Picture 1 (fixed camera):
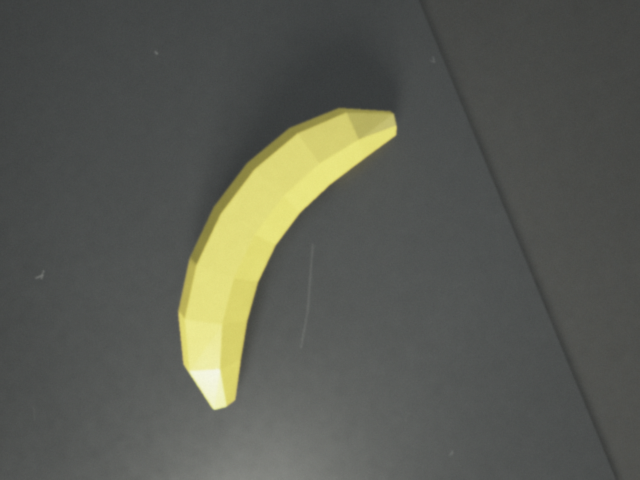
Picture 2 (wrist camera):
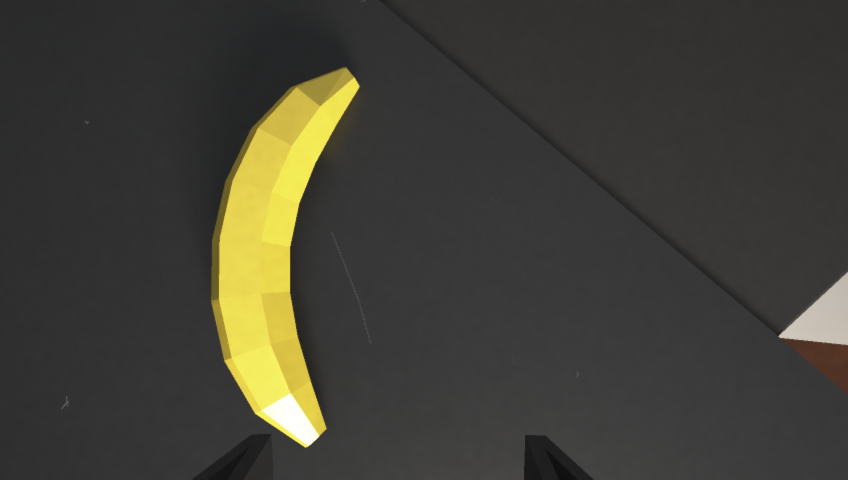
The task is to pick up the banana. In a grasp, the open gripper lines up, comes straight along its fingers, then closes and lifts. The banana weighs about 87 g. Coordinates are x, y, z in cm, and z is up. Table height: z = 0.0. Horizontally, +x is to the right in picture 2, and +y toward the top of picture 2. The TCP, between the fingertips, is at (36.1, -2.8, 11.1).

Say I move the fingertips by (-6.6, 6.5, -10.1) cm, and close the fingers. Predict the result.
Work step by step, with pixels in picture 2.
Open fingertips: (183, 242) and (327, 242)
Their height above the table: 1.0 cm
Way in: clear.
The fingers overlap it by 2.2 cm from their tips.
Width at the pads: 3.4 cm
Once gripped, the pads press on it about 5° from head-on.
Weight: about 87 g
Center of mass: (270, 245)
The pads can hold that.
Answer: It's held firmly, and lifts cleanly.
